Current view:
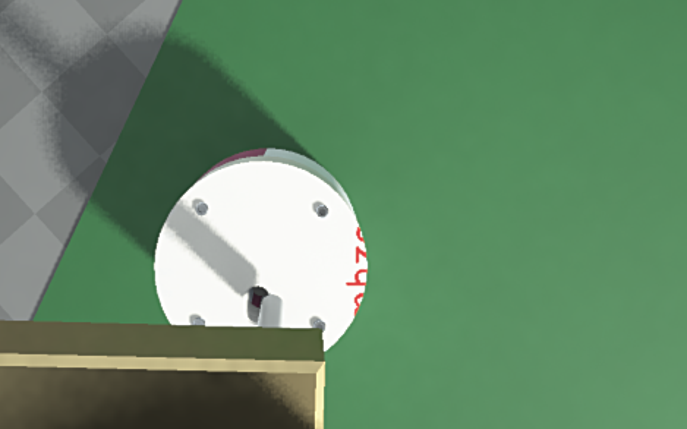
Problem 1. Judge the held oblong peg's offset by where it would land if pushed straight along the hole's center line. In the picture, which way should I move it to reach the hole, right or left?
left
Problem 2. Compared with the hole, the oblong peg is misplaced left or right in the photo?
Right
